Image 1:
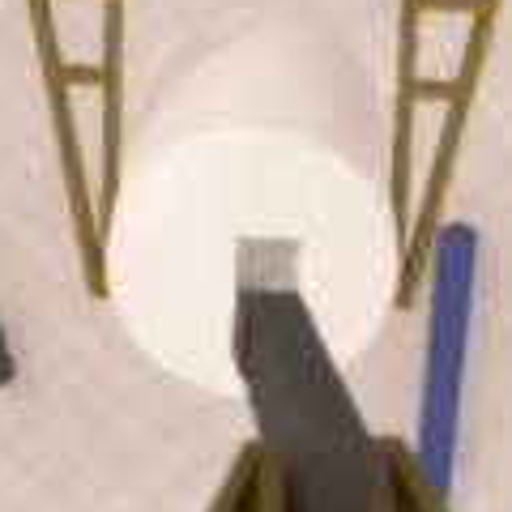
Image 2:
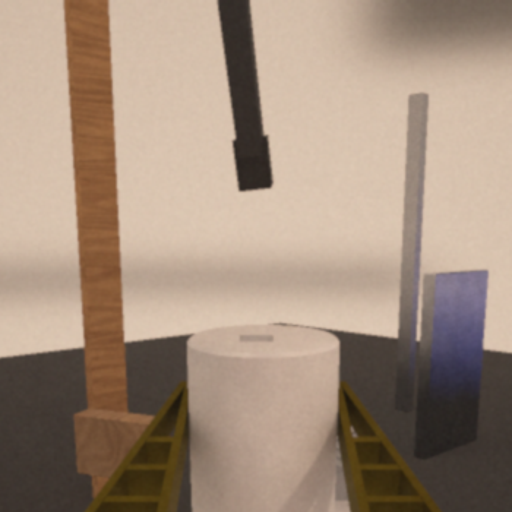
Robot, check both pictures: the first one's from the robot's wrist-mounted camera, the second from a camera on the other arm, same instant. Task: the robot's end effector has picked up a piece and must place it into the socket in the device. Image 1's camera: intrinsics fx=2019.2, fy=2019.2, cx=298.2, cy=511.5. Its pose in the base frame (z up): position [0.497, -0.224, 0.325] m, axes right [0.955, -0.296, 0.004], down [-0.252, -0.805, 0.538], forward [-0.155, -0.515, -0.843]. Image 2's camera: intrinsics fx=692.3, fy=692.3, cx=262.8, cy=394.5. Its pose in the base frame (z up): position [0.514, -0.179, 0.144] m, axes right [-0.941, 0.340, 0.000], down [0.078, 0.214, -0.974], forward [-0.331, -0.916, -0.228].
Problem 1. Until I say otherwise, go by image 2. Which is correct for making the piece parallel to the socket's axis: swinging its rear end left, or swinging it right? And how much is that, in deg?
7 degrees right
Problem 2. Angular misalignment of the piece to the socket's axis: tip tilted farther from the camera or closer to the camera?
farther
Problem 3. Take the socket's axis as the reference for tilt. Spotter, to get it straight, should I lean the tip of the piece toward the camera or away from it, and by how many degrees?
Toward the camera, 7°
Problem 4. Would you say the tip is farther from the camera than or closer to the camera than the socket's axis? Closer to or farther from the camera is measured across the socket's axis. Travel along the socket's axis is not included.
closer
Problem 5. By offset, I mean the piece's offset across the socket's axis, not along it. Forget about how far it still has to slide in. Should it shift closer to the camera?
No
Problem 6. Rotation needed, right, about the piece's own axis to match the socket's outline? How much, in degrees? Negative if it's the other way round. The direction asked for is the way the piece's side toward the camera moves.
4
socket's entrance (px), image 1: [266, 266]
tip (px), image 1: [264, 319]
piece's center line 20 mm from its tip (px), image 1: [291, 390]
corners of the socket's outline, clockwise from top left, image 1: [235, 235], [300, 238], [297, 297], [233, 295]
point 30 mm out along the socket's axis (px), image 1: [264, 387]
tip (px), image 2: [256, 188]
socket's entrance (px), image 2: [255, 338]
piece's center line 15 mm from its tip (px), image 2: [246, 102]
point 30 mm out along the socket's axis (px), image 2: [255, 190]
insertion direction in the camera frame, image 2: [0.00, 0.96, 0.27]
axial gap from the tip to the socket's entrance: 30.3 mm
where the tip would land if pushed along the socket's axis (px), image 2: [256, 345]
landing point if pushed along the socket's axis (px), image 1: [266, 204]
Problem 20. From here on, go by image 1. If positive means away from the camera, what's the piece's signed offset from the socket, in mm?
-7.3 mm
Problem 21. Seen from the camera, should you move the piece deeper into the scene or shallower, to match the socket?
Deeper
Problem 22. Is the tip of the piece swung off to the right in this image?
No.
